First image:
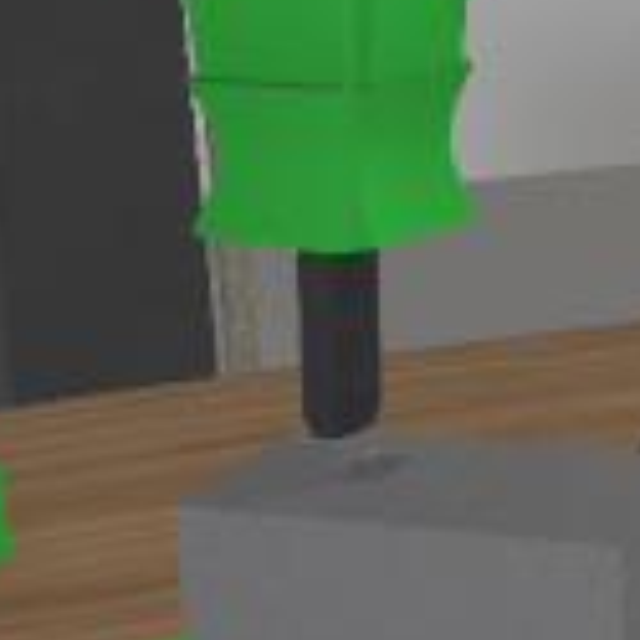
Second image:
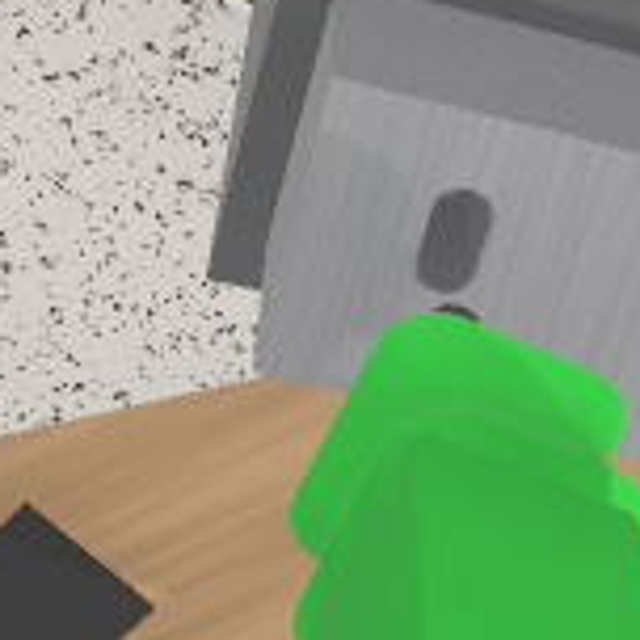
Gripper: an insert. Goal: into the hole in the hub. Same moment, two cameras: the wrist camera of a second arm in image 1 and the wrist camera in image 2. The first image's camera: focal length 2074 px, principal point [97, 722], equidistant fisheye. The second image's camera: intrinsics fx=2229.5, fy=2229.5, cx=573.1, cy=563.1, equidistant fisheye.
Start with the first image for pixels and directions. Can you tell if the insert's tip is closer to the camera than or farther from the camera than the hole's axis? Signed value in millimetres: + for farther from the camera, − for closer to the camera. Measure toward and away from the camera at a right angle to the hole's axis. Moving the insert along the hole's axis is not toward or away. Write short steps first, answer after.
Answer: The first image: tip at [343, 428], hole at [371, 466]
The second image: tip at [438, 342], hole at [453, 243]
Let g be the gap along the axis, d the offset away from the first image's camera, and s the offset to the right in the first image
s ≈ -2.3 mm
In the first image it looks 3.4 mm out along the axis: 0.96 g + 0.29 d = 3.4
In the second image it looks 7.5 mm out along the axis: 0.42 g - 0.9 d - 0.12 s = 7.5
Solving: g = 5.2 mm, d = -5.6 mm
=> -5.6

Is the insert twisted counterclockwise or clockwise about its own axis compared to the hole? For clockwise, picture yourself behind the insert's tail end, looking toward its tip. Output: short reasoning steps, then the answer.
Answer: Across its tip, its midline runs from [327, 425] to [358, 431]
Matched to the hole, that would run from [325, 426] to [360, 430]
So it's rolled about 11° clockwise
=> clockwise

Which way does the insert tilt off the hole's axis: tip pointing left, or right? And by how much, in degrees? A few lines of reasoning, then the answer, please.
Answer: Tip at [343, 428]
30 mm back along its center line: [331, 87]
If it were straight, that would be at [316, 86]
The difference has a component of 15.4 px right
At about 11.9 px/mm, that's 15.4 / 11.9 = 1.3 mm
Its tail end leans asin(1.3 / 30) = 2° that way, so its tip points left
=> 2° left

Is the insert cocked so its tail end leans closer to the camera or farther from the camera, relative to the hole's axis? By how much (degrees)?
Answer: 1° closer

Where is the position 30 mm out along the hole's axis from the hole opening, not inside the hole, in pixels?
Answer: [347, 137]

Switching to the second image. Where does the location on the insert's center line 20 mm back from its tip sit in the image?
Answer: [458, 480]

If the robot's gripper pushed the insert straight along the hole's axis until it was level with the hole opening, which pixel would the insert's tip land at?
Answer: [436, 311]

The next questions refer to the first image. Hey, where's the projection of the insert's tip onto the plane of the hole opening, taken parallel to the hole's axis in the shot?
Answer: [347, 486]

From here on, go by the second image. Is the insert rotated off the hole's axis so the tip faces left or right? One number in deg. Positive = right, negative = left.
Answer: -3

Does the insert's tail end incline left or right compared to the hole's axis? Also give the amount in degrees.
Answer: 3° right
